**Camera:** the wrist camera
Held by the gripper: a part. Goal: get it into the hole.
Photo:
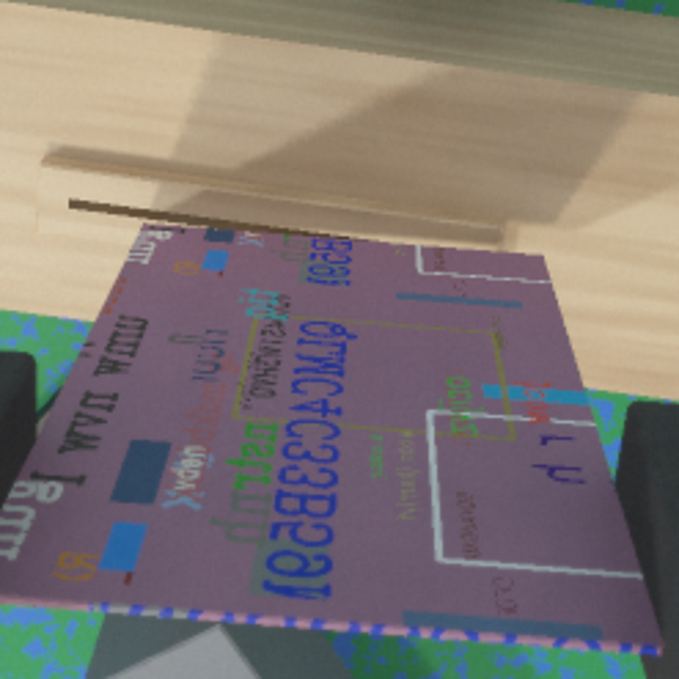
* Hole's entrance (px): (268, 230)
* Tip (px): (343, 241)
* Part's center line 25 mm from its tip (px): (337, 314)
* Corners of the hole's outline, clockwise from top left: (75, 199), (460, 252), (458, 261), (74, 209)
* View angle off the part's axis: 20 degrees
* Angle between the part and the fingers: 0 degrees
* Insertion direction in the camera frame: [0.02, -0.38, 0.93]
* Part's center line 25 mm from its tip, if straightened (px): (337, 314)
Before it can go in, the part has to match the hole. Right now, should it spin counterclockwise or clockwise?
clockwise
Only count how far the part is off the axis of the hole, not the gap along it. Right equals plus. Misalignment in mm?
10.3 mm
